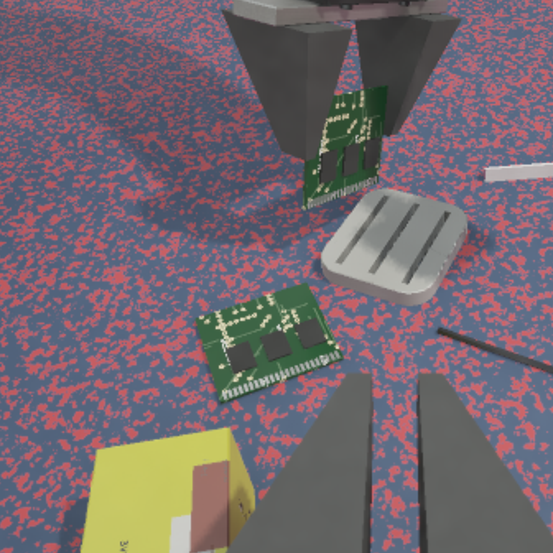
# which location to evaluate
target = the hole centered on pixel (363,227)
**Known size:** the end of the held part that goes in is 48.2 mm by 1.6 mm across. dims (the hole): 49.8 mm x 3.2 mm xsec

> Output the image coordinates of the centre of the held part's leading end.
[342, 195]

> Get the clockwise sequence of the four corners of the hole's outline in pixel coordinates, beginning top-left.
[383, 195], [390, 196], [341, 264], [335, 262]

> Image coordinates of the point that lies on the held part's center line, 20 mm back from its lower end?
[345, 151]

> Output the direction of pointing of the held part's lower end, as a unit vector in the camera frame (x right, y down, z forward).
[-0.11, 0.86, 0.50]

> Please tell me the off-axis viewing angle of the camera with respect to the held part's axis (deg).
67

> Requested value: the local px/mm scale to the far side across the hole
1.5

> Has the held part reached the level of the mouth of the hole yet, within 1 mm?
no

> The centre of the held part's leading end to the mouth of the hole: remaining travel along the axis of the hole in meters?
0.0153 m

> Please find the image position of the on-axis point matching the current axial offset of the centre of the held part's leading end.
[361, 201]

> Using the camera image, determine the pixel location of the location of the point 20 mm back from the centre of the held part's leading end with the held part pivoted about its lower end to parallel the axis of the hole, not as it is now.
[338, 157]

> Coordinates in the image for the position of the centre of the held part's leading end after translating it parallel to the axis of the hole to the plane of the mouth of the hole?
[345, 222]

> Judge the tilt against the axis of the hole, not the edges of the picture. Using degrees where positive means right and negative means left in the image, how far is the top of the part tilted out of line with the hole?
9°

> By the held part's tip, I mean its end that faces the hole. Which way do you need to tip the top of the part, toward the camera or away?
toward

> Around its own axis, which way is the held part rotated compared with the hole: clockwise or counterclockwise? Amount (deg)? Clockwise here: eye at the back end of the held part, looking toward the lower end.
14 degrees clockwise

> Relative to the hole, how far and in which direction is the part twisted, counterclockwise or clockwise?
It's twisted 14° clockwise.

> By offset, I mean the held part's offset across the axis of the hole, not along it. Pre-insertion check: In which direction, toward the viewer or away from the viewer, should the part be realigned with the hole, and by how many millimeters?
Toward the viewer, 5.1 mm

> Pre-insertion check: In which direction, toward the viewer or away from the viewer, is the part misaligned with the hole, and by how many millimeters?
Away from the viewer, 5.1 mm
